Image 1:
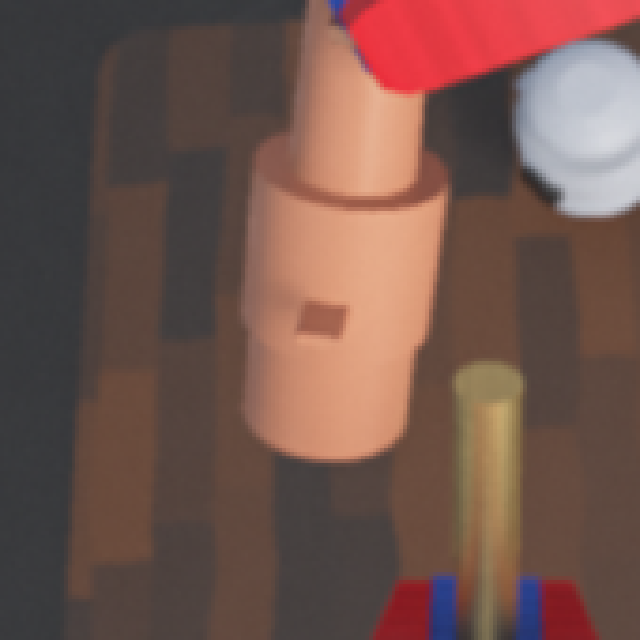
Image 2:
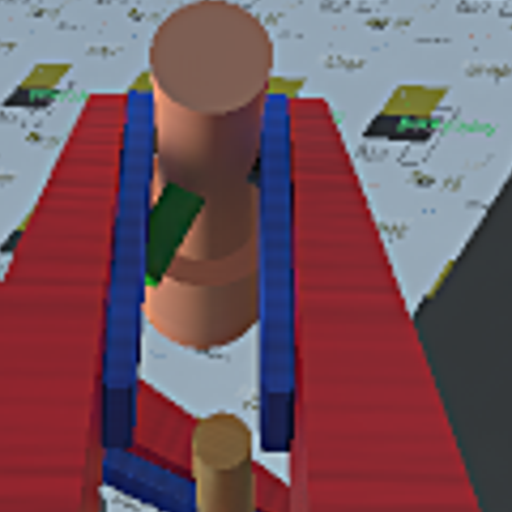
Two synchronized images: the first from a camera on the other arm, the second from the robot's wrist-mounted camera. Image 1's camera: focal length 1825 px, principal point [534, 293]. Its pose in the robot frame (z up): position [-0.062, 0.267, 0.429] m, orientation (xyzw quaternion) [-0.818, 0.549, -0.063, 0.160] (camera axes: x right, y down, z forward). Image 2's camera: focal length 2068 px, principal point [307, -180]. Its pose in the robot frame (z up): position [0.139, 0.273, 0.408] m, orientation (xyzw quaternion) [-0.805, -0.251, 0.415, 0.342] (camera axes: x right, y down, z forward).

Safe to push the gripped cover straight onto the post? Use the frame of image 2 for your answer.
Not yet. Tilt the gripped cover's back end 9° farther from the camera, pivoting on its leading end. Move the gripped cover 1.0 mm right and 15.2 mm closer to the camera. Then push it straight on.
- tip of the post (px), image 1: [488, 382]
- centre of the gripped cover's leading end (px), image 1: [323, 416]
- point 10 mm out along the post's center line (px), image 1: [489, 284]
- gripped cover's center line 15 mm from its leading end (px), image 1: [342, 251]
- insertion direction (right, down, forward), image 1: [-0.02, 0.82, 0.57]
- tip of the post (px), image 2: [222, 440]
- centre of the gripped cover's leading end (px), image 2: [203, 287]
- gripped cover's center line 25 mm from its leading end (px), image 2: [206, 199]
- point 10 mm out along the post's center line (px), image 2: [220, 396]
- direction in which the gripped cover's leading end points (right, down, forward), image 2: [-0.05, 0.51, 0.86]
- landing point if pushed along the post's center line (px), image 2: [204, 298]
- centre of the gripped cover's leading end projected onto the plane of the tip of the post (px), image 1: [325, 439]
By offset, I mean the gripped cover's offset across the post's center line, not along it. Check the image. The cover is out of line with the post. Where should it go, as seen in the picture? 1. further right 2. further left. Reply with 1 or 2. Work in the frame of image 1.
1
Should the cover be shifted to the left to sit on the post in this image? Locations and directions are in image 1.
No
